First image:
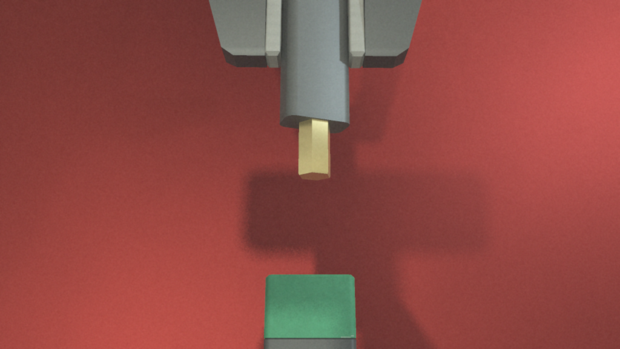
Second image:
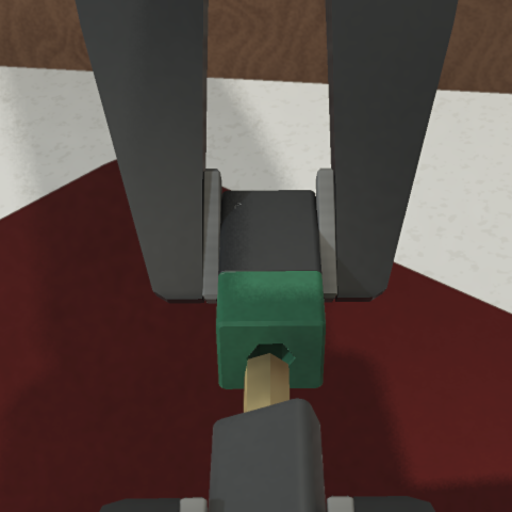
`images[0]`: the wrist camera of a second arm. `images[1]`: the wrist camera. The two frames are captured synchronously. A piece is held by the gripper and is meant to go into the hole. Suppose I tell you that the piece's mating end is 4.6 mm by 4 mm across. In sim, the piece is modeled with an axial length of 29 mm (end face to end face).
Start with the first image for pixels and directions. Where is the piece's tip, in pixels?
x=314, y=176

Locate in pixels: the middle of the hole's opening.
x=309, y=281

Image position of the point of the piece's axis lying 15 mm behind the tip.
x=314, y=74

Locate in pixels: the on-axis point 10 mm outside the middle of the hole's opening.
x=309, y=216

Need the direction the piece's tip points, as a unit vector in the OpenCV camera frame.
[-0.01, 0.97, -0.26]

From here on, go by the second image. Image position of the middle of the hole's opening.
x=271, y=358

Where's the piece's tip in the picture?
x=266, y=369

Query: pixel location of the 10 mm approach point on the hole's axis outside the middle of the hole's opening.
x=272, y=429

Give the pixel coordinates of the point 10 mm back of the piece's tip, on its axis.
x=266, y=448

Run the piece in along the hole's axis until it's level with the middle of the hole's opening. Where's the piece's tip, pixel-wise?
x=265, y=282

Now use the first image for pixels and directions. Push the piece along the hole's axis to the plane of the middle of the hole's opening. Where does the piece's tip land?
x=314, y=265

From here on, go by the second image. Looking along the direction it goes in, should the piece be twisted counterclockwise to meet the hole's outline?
No.

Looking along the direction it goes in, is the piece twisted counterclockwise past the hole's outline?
Yes.

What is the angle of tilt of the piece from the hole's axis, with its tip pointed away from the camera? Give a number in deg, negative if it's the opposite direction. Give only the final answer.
6

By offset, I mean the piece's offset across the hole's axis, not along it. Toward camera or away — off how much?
12.2 mm toward the camera.

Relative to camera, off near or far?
Near

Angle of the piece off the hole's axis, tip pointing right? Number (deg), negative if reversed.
0
